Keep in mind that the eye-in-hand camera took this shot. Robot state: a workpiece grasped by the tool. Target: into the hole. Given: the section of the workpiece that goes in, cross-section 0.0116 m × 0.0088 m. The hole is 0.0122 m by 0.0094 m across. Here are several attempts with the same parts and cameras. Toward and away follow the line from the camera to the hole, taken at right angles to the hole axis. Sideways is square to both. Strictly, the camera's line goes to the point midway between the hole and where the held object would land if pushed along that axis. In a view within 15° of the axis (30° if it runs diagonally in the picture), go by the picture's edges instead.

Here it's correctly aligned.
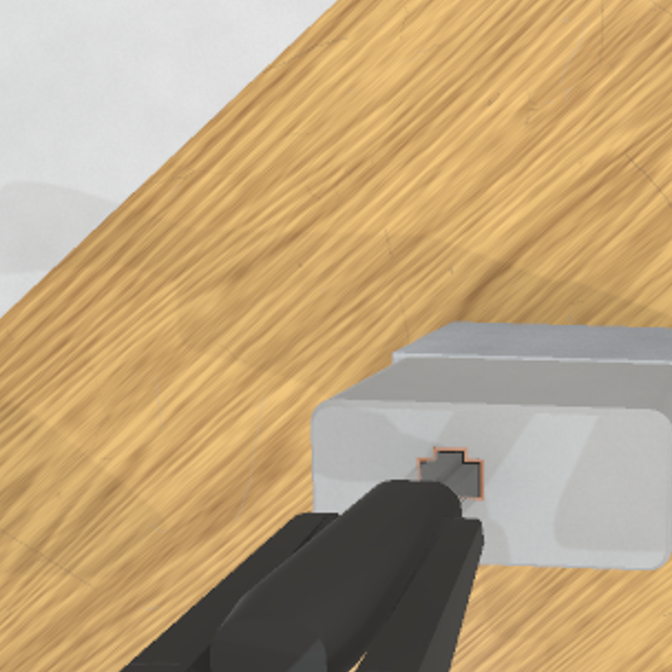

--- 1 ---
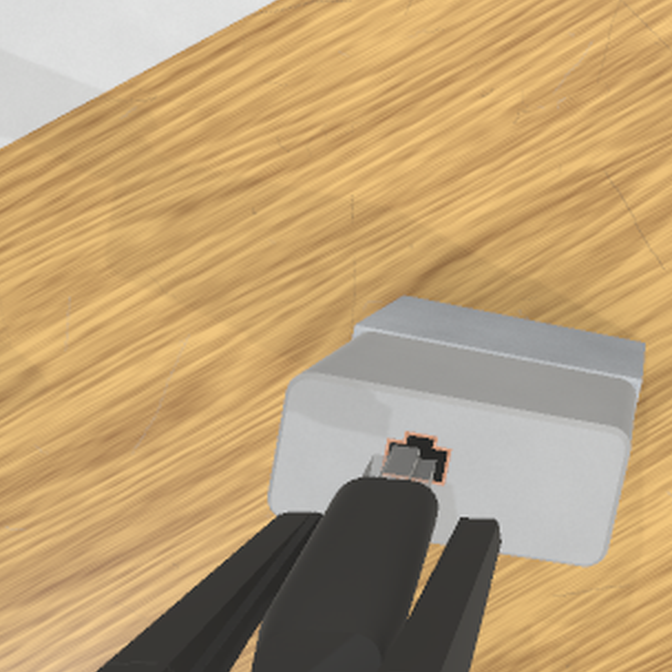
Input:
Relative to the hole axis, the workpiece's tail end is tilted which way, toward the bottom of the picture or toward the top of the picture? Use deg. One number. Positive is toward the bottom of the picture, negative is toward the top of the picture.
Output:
+2.0
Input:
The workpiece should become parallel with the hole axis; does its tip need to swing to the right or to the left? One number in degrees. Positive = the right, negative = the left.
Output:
+7.8
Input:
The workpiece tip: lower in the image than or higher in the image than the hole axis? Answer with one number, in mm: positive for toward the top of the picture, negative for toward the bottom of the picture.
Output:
+3.2
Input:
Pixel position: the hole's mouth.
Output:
[416, 462]
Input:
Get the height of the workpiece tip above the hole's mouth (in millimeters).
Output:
12.0 mm

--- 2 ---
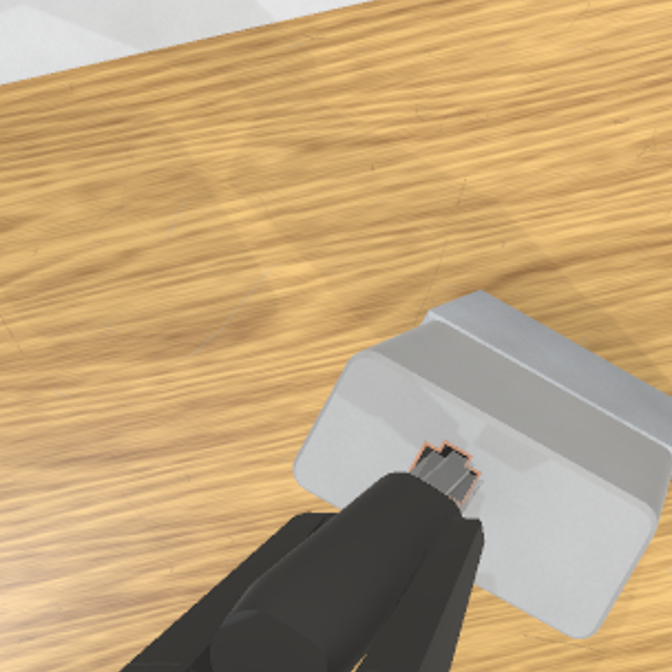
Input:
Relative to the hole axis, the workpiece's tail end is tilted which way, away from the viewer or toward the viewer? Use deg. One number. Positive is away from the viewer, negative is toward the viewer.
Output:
+1.7
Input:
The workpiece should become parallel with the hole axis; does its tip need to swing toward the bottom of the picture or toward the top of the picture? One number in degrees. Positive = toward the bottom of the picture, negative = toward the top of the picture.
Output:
+0.4
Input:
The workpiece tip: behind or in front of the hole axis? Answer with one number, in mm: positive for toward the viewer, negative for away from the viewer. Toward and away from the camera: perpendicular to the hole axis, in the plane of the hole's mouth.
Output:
+3.7
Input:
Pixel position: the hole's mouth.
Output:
[443, 474]
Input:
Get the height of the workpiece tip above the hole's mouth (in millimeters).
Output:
5.9 mm

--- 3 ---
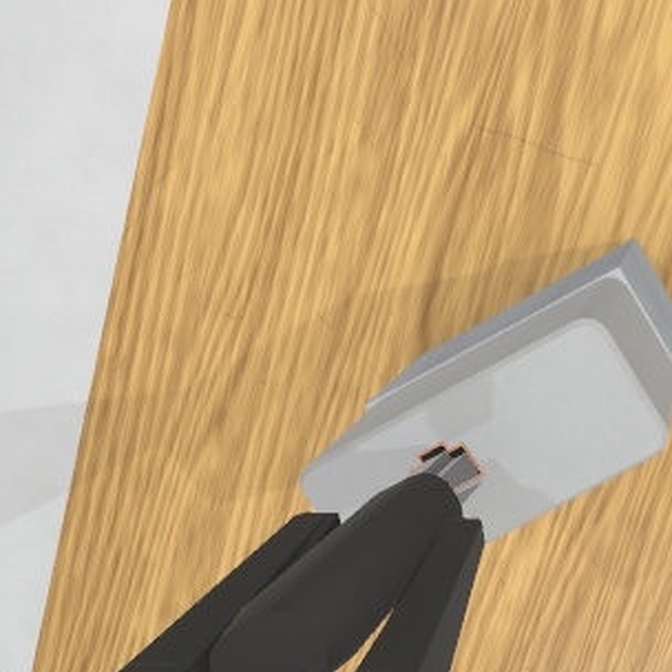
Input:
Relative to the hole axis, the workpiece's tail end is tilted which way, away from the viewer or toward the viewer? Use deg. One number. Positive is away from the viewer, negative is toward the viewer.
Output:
-2.6
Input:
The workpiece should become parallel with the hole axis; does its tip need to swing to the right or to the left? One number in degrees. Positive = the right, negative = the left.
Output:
-5.9
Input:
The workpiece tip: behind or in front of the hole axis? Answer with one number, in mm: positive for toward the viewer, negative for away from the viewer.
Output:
+3.1
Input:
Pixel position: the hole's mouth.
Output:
[446, 473]
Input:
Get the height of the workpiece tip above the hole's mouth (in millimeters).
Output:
5.5 mm

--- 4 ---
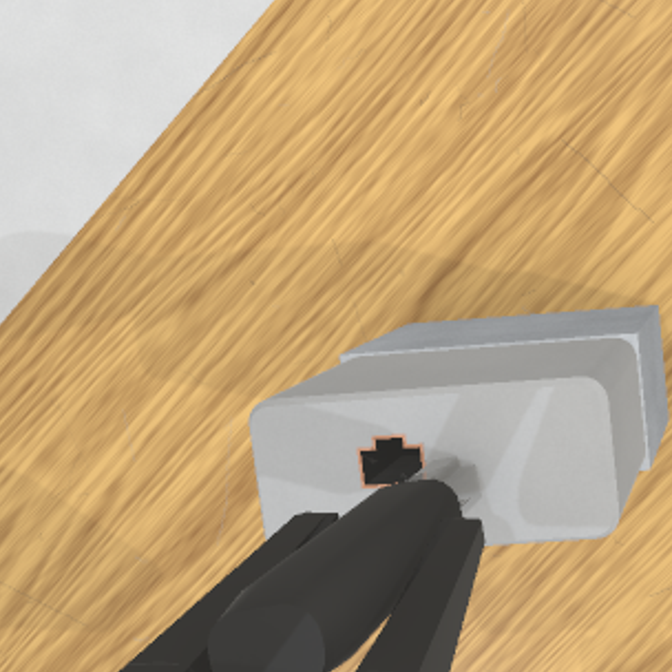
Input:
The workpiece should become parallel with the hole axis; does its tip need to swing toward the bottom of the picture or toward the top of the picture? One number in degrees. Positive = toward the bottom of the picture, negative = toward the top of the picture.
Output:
-2.2
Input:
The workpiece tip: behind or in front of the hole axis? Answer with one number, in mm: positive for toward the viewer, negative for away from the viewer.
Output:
+6.5
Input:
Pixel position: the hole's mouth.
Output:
[392, 466]
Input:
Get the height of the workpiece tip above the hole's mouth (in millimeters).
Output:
0.4 mm

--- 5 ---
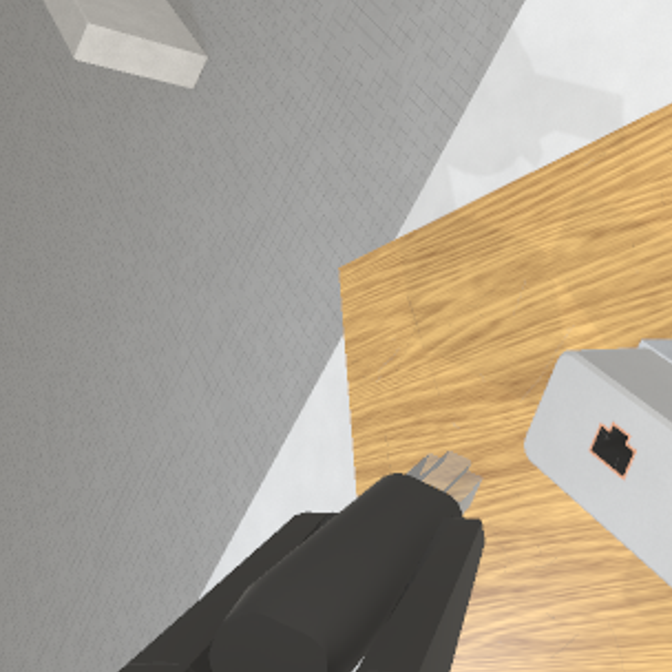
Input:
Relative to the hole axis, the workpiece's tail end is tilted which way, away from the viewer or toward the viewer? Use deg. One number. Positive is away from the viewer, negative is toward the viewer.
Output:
-25.2
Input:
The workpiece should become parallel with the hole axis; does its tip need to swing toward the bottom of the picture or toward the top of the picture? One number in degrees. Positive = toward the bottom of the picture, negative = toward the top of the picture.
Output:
+18.9
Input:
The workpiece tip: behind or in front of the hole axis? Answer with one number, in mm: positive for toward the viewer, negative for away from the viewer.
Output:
-1.2
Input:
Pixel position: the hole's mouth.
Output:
[612, 451]
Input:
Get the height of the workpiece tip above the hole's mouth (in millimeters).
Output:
47.7 mm

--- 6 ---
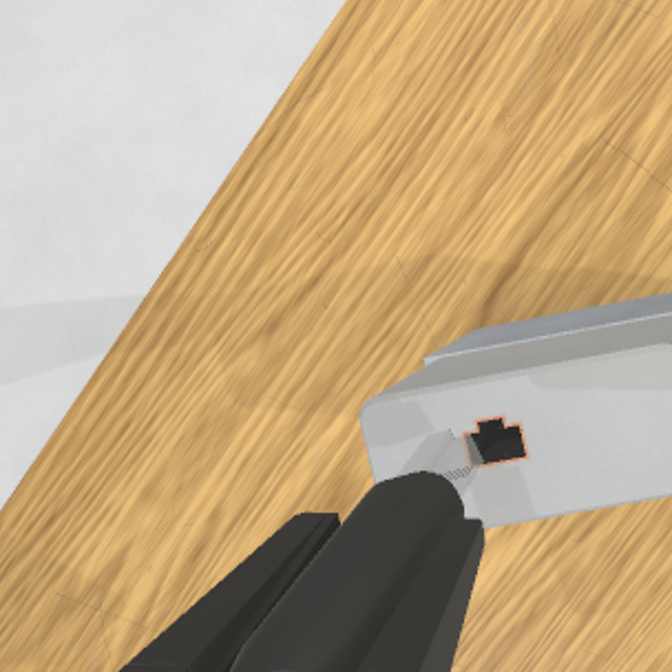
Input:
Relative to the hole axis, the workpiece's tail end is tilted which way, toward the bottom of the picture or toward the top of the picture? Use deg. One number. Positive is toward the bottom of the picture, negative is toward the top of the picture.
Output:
+13.3
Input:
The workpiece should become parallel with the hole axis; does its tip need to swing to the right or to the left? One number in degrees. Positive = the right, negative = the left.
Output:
-0.7
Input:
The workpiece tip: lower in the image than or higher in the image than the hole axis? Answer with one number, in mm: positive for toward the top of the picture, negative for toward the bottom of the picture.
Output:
+3.1
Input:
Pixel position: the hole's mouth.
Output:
[495, 445]
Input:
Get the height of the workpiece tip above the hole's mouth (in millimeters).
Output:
12.8 mm

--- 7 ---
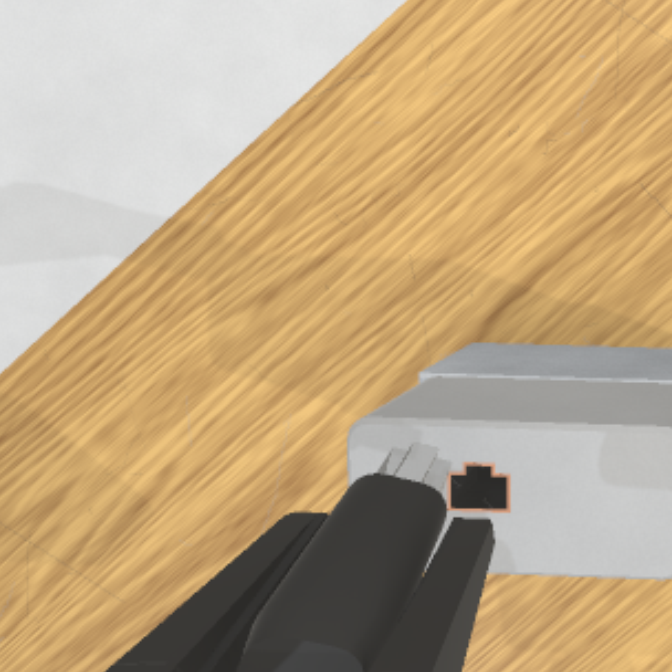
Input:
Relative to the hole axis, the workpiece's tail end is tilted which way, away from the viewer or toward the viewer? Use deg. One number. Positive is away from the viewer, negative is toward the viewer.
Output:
-2.7
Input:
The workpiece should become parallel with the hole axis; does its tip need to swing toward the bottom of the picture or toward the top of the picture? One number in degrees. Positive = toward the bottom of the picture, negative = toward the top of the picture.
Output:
+11.9
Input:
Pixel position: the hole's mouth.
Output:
[478, 492]
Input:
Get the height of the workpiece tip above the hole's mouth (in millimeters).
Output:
9.3 mm
